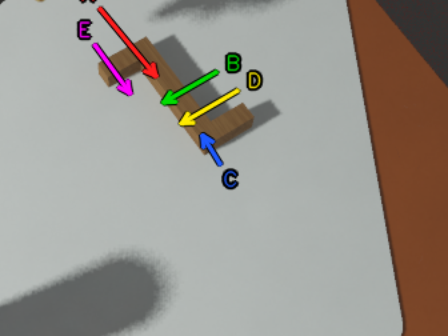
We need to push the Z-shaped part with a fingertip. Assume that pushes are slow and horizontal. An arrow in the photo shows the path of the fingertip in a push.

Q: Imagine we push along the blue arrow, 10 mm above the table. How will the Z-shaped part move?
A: It slides along with almost no turn.
